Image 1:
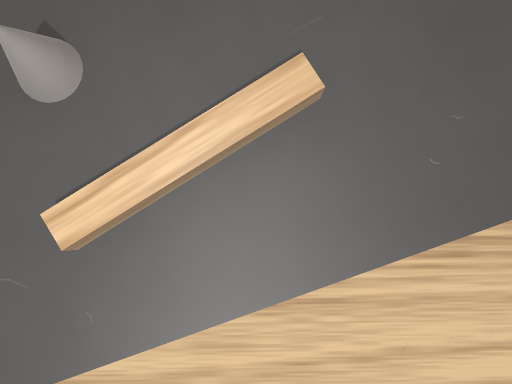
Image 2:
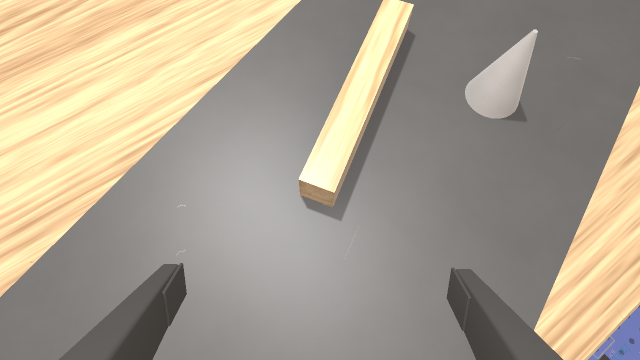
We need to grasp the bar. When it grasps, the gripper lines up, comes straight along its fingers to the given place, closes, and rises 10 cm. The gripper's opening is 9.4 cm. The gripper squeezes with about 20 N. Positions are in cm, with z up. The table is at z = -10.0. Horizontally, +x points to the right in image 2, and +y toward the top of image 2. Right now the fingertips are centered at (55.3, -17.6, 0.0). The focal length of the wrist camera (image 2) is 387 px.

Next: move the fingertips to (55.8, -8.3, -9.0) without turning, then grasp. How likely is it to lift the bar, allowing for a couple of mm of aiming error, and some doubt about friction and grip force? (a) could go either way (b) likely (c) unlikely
b
